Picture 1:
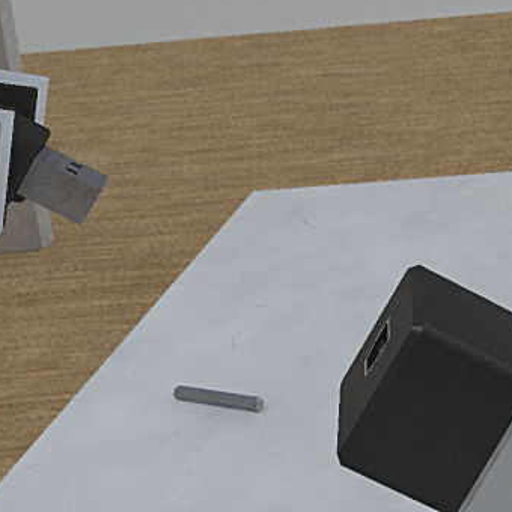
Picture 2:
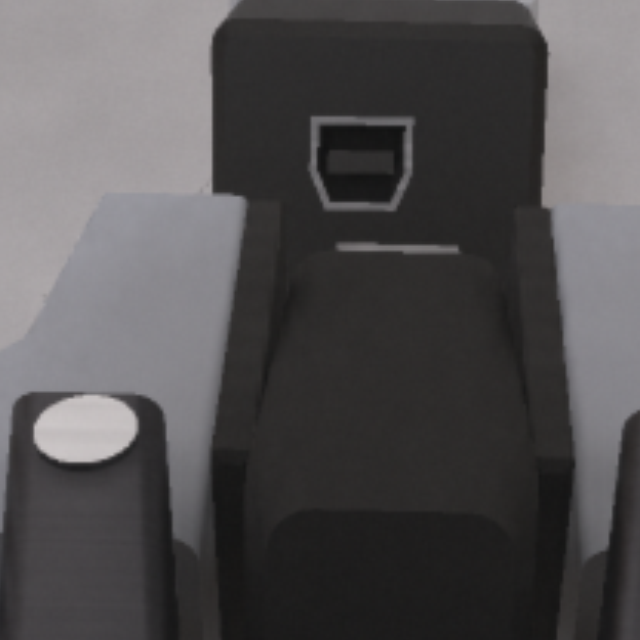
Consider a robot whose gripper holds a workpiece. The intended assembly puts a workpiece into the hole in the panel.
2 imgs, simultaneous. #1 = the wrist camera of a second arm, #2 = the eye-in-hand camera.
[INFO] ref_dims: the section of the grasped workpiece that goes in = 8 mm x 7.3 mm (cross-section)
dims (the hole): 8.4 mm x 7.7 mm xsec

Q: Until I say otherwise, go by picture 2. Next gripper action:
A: Move the workpiece 3.8 mm left and 2.4 mm toward the bottom of the picture. Then push it straight in.

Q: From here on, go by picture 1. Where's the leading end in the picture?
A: (95, 202)

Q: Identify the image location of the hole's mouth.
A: (377, 348)

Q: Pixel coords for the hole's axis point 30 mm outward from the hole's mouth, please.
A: (225, 273)

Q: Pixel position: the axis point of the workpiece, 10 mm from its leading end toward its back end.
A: (40, 174)

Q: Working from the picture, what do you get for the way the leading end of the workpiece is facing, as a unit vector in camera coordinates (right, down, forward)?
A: [0.85, 0.48, 0.21]

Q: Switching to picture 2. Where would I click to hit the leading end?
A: (396, 296)

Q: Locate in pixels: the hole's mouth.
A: (361, 163)

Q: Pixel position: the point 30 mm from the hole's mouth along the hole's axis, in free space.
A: (351, 238)

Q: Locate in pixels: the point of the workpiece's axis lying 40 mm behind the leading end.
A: (390, 539)

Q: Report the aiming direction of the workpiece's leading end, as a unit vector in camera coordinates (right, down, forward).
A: [0.01, -0.27, 0.96]

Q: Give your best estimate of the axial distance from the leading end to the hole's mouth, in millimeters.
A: 55.2 mm

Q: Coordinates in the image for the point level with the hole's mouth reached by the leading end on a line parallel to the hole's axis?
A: (400, 139)

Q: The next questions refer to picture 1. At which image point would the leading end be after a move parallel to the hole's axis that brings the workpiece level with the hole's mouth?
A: (384, 345)

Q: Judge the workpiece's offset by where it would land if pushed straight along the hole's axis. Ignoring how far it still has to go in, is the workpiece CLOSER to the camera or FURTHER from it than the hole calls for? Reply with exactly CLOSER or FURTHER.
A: CLOSER

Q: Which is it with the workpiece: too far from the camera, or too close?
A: Too close to the camera, 4.4 mm.

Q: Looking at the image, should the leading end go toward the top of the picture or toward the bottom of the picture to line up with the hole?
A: Down
